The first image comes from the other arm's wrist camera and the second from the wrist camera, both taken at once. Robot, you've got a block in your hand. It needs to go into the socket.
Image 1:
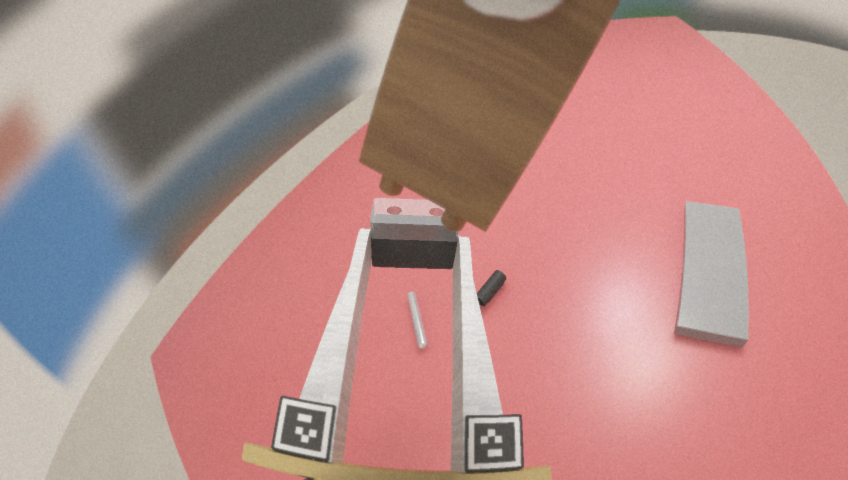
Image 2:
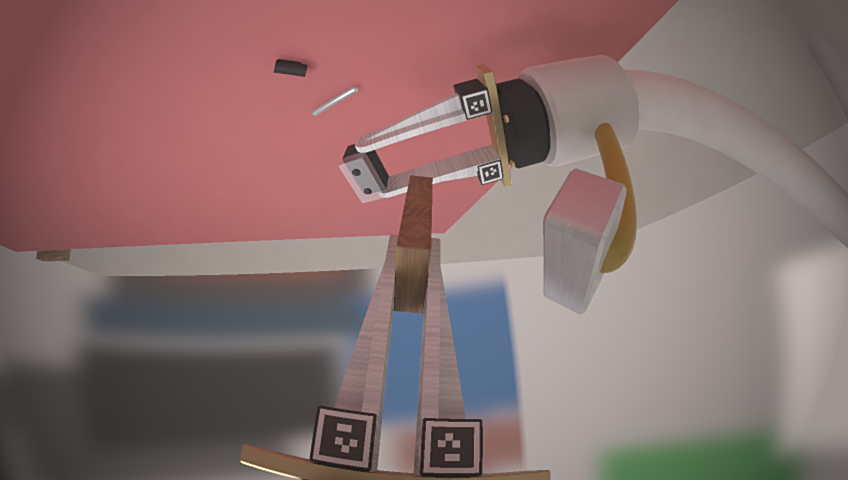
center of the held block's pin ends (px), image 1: [420, 206]
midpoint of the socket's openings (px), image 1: [415, 211]
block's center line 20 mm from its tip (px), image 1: [451, 135]
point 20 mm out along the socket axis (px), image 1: [418, 166]
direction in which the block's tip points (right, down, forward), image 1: [-0.32, 0.67, 0.66]
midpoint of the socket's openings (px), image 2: [362, 182]
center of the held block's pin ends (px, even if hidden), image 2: [419, 198]
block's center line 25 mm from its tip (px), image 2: [417, 220]
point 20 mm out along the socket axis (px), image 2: [356, 202]
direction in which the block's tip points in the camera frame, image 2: [0.04, -0.54, 0.84]
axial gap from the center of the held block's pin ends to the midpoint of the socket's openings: 29 mm
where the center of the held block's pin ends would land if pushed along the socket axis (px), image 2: [422, 166]
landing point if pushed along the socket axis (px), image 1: [413, 289]
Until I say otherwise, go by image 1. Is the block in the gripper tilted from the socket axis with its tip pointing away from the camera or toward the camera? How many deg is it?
away, 5 degrees
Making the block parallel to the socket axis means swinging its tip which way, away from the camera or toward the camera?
toward
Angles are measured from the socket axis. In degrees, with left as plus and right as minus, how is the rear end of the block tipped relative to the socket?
-15°
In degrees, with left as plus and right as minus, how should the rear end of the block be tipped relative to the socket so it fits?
+15°
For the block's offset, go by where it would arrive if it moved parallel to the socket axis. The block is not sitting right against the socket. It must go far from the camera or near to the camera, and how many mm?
Far from the camera, by 42 mm.
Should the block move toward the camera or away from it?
away
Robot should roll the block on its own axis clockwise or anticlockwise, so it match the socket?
anticlockwise
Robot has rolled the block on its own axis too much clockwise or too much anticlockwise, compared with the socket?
clockwise
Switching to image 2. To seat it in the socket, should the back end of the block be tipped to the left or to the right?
right
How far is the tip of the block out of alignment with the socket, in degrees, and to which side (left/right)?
3 degrees, right
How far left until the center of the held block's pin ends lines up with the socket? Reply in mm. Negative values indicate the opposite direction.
36
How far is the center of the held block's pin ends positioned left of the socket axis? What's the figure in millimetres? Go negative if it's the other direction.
-36
